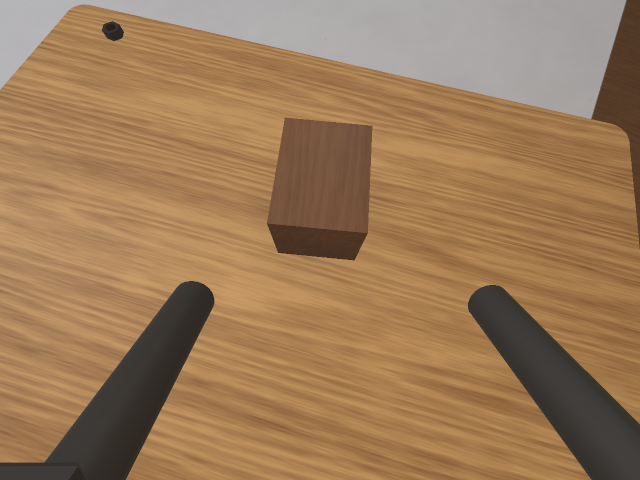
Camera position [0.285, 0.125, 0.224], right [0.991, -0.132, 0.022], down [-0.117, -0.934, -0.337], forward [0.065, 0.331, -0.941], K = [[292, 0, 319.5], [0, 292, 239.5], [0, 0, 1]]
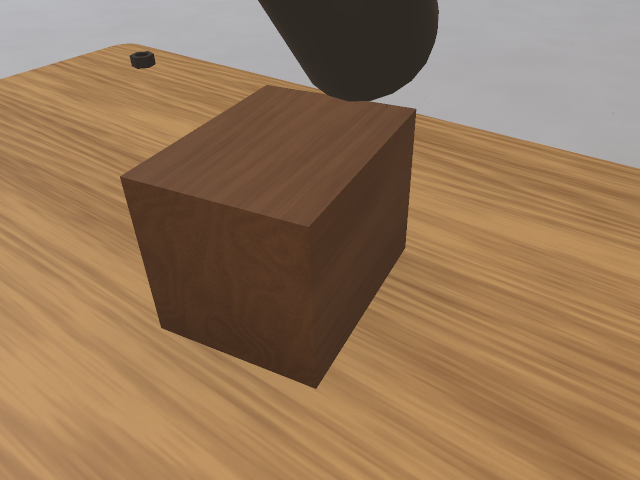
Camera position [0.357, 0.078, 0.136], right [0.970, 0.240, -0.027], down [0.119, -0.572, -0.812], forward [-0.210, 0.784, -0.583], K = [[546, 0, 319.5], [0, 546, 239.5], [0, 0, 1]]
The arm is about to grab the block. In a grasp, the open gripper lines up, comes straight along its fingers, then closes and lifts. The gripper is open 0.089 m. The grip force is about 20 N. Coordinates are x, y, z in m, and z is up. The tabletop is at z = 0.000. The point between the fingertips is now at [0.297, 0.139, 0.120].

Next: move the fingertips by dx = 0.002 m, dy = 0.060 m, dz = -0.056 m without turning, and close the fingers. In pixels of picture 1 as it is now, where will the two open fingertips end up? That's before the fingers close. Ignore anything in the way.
[246, 211] and [393, 213]

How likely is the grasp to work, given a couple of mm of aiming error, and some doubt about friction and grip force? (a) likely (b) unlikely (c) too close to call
b
